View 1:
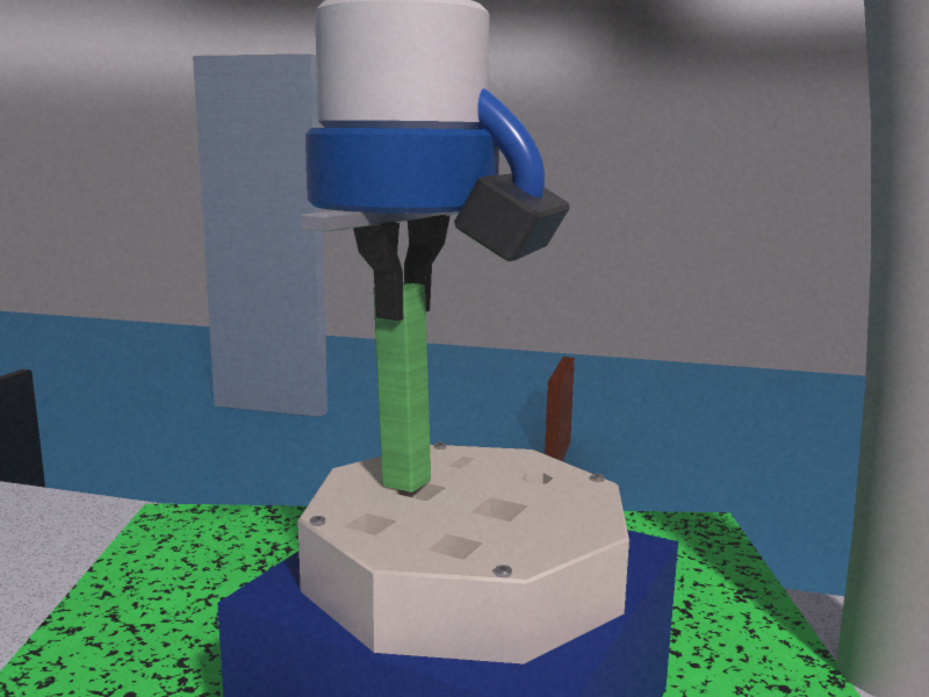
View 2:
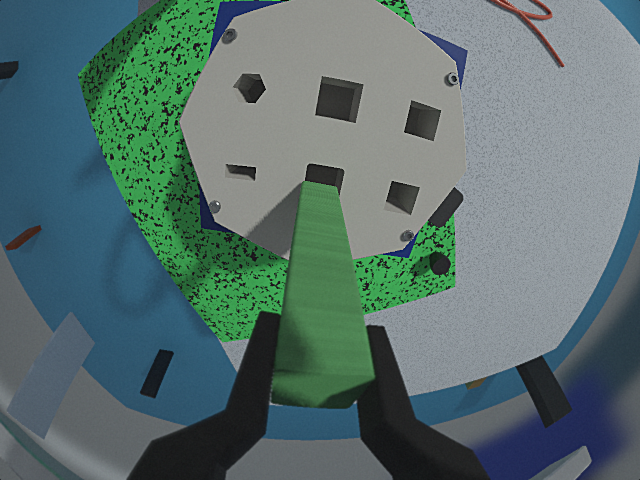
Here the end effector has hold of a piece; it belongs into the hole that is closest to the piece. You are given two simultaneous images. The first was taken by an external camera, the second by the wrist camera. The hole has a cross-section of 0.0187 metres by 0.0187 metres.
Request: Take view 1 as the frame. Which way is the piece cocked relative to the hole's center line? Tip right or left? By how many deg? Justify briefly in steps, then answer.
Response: Tip at (406, 482)
50 mm back along its center line: (403, 383)
If it were straight, that would be at (406, 383)
The difference has a component of 3.6 px left
At about 2.12 px/mm, that's 3.6 / 2.12 = 1.7 mm
Its rear end leans asin(1.7 / 50) = 2° that way, so its tip points right
=> right, 2°
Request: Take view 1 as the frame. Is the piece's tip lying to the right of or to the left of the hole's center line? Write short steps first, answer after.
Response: Tip at (406, 482), hole at (420, 490)
Gap along the axis ≈ 1.6 mm
Pushed straight in, it lands at (406, 485)
Its miss has a component of 13.1 px left
Scale that way ≈ 2.07 px/mm
Offset = 13.1 / 2.07 = 6.3 mm
=> left
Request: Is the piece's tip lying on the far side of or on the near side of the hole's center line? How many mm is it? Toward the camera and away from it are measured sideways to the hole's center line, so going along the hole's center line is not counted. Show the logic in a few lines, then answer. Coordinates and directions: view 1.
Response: View 1: tip at (406, 482), hole at (420, 490)
View 2: tip at (316, 200), hole at (323, 183)
Let g be the gap along the axis, d the offset away from view 1's camera, and s the offset to the right in view 1
s ≈ -6.3 mm
In view 1 it looks 3.8 mm out along the axis: 0.92 g + 0.4 d = 3.8
In view 2 it looks -3.9 mm across the axis (right is positive): -0.96 d - 0.29 s = -3.9
Solving: g = 1.5 mm, d = 6.0 mm
=> far side, 6.0 mm
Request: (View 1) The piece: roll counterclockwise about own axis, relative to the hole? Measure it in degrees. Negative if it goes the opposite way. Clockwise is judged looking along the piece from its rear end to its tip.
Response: -2
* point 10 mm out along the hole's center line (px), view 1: (420, 470)
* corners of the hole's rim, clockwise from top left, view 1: (393, 493), (413, 480), (446, 487), (426, 501)
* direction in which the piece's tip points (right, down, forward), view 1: [0.02, 0.97, 0.24]
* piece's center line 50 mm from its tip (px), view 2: (316, 257)
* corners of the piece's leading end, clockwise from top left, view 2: (302, 180), (337, 187), (330, 218), (296, 212)
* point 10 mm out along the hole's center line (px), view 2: (323, 189)
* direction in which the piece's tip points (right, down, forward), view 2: [-0.01, -0.52, 0.85]
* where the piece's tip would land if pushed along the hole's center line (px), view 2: (316, 198)
